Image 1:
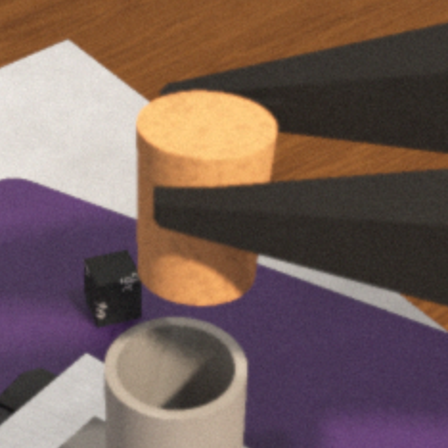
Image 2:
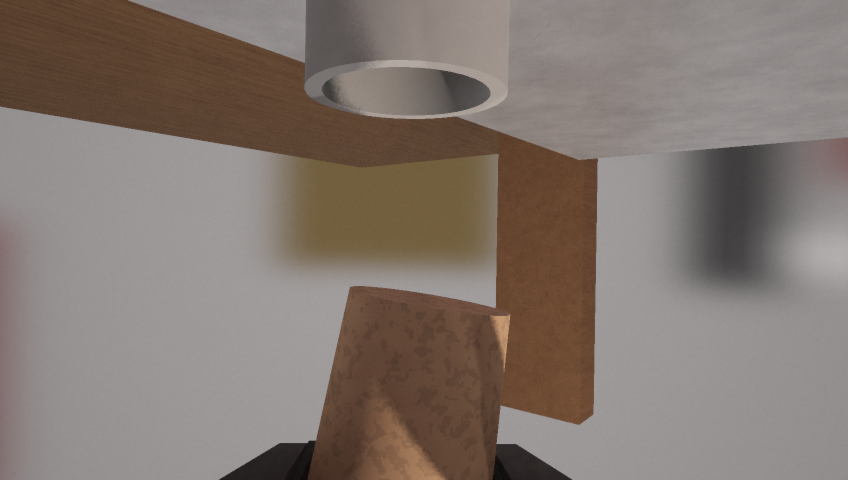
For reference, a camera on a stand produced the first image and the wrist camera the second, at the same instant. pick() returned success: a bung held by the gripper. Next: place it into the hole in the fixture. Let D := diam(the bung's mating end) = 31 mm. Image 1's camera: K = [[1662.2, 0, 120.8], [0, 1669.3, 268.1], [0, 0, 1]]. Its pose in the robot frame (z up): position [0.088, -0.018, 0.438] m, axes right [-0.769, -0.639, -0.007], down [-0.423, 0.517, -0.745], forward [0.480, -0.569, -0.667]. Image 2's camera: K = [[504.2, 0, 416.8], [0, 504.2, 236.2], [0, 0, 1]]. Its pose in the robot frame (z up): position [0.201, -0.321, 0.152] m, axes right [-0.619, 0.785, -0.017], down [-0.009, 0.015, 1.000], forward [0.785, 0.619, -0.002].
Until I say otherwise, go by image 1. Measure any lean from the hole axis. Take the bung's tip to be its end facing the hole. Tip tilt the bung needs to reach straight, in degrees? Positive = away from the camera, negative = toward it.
+8.4°

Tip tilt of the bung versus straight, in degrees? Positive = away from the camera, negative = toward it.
-8.4°

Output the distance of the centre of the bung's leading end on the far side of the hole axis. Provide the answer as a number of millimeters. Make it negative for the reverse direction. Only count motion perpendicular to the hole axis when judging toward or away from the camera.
-5

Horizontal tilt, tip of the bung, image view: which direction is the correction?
Right

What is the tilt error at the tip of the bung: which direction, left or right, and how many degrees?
Left, 1.9°
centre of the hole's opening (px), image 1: x=175, y=366
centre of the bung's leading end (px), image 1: x=196, y=271
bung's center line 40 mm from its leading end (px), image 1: x=206, y=128
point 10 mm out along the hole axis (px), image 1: x=176, y=339
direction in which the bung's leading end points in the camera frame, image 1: [-0.03, 0.83, 0.55]
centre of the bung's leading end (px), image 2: x=429, y=299
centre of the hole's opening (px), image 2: x=406, y=95
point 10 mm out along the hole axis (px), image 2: x=405, y=147
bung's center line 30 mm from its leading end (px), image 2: x=402, y=466
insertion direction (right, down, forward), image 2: [0.02, -1.00, 0.00]
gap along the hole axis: 38 mm
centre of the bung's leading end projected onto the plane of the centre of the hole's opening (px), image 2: x=433, y=88
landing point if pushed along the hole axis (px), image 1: x=193, y=380
